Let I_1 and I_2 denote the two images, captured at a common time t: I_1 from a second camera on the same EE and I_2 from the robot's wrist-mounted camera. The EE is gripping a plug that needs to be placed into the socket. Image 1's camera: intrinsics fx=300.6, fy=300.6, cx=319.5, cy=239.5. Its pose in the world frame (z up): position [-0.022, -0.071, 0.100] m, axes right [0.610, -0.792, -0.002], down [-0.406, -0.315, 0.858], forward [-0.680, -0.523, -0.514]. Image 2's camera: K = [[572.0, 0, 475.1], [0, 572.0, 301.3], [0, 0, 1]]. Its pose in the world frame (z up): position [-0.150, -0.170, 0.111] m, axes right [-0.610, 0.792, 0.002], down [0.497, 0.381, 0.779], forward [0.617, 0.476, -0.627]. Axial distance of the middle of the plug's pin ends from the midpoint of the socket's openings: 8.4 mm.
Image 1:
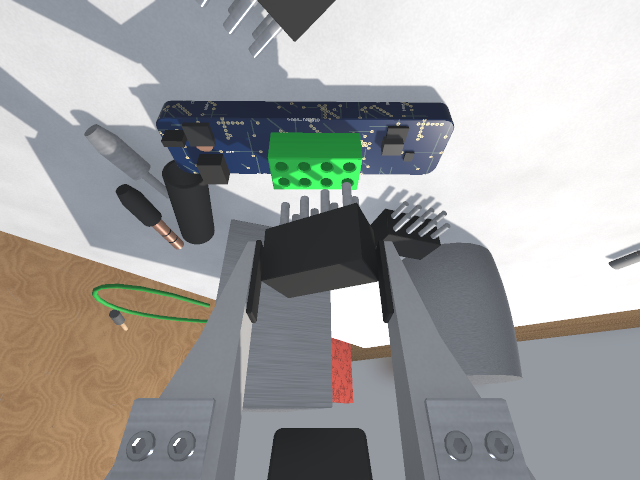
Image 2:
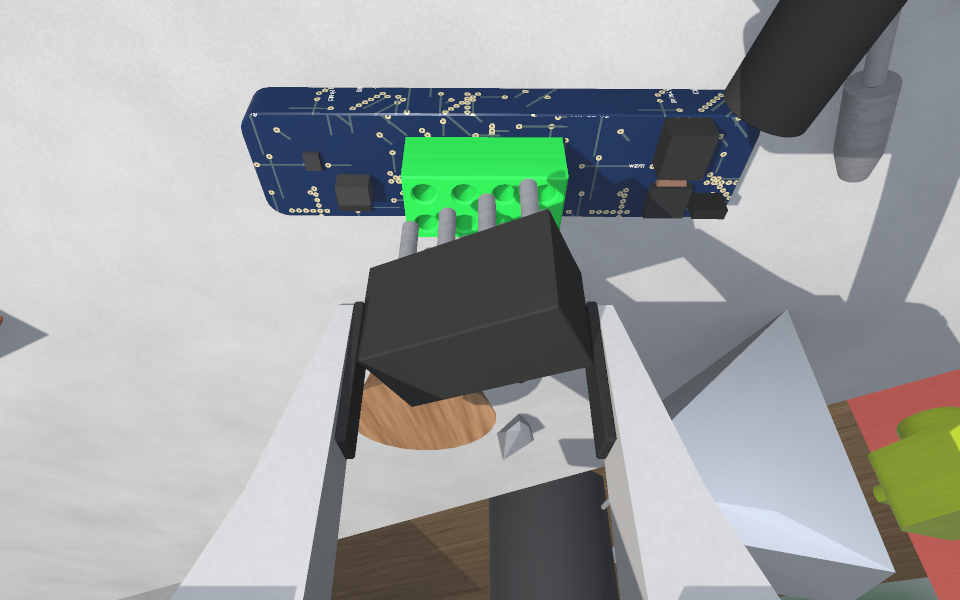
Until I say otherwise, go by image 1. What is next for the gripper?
Twist the plug 26 degrees clockwise, as seen from its tail end. Shift the plug 2 mm left and 5 mm to the near side. Then guide it straight in.

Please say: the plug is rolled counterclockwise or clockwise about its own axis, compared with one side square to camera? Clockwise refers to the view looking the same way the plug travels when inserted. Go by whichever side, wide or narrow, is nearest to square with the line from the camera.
Counterclockwise

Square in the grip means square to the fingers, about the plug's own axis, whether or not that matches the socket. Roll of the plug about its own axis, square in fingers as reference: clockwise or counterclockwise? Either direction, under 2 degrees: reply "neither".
Counterclockwise
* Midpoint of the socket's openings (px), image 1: (315, 175)
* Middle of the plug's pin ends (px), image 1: (319, 201)
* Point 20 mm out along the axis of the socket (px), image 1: (314, 220)
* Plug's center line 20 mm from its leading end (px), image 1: (319, 249)
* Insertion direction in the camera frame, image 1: [0.00, -0.86, 0.51]
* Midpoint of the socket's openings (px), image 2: (484, 209)
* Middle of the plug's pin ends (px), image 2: (476, 221)
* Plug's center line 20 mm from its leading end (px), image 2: (475, 305)
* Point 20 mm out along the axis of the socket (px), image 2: (485, 284)
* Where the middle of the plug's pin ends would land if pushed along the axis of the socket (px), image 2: (476, 191)
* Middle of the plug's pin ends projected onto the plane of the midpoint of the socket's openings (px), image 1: (319, 184)
